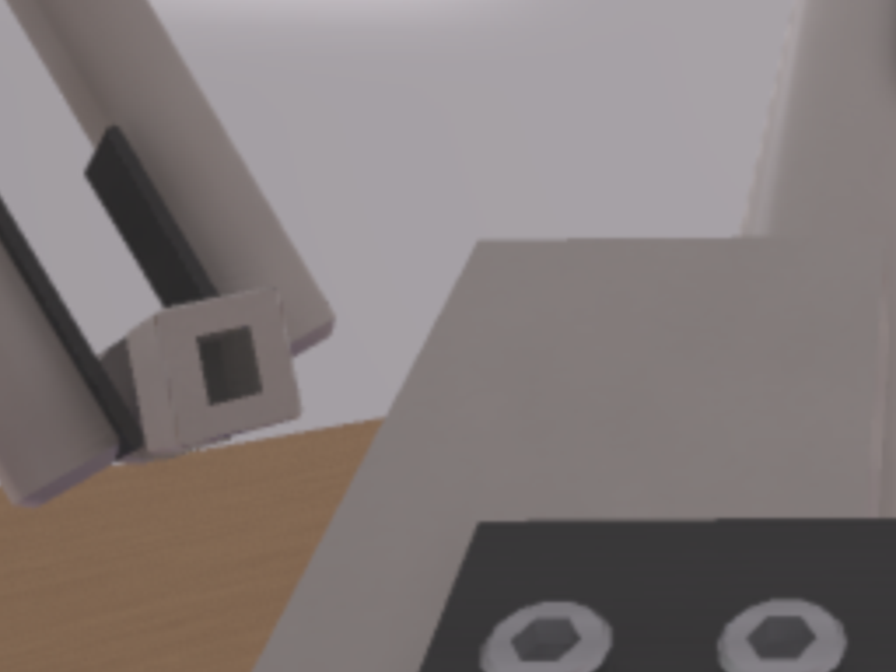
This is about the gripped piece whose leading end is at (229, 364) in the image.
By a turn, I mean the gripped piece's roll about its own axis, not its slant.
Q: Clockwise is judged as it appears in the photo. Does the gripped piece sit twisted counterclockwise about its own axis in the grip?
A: No
